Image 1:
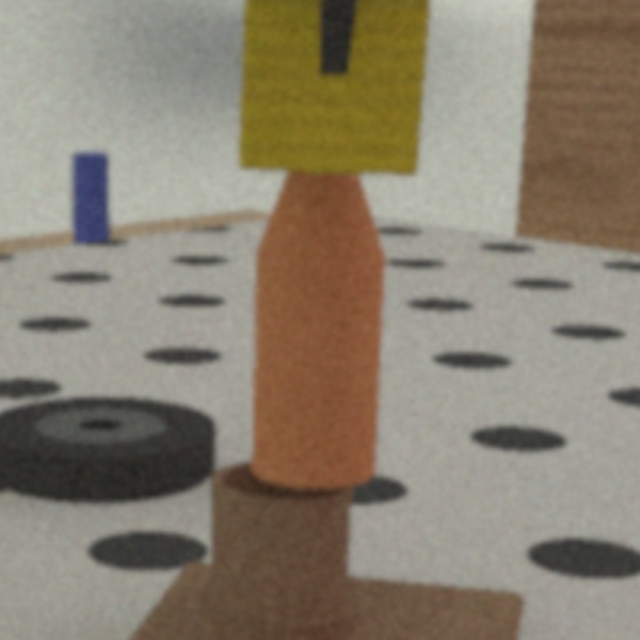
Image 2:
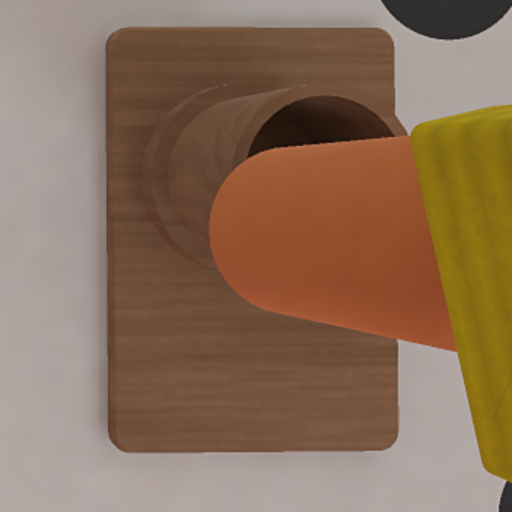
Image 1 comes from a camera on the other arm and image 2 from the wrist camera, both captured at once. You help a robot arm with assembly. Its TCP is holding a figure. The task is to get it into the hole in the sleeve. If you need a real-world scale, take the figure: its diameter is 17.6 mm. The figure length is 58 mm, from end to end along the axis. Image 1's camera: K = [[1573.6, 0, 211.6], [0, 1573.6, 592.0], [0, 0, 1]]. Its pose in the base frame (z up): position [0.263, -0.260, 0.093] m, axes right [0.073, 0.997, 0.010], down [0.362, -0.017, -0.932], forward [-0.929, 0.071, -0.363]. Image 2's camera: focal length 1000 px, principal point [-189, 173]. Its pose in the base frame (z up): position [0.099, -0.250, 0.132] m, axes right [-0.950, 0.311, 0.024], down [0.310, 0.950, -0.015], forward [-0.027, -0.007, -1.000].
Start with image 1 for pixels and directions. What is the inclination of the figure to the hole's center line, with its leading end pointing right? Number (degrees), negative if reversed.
0
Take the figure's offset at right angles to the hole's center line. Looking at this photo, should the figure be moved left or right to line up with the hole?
It should be moved left.
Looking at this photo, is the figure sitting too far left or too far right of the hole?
It's sitting too far right.
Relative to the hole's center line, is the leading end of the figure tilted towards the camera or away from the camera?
towards
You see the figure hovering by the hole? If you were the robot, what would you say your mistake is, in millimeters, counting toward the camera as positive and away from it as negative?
+6.7 mm
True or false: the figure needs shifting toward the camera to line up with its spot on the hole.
False
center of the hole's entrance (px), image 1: [281, 479]
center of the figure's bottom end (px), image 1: [313, 473]
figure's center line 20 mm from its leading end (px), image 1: [317, 333]
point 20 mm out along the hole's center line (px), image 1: [285, 344]
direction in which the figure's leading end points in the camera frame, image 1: [-0.01, 0.94, 0.33]
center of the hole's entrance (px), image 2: [325, 177]
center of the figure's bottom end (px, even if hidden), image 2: [287, 230]
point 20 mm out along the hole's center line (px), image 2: [445, 174]
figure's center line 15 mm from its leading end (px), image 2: [375, 235]
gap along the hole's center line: 3.0 mm
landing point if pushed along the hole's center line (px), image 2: [273, 229]
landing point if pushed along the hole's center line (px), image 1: [312, 493]
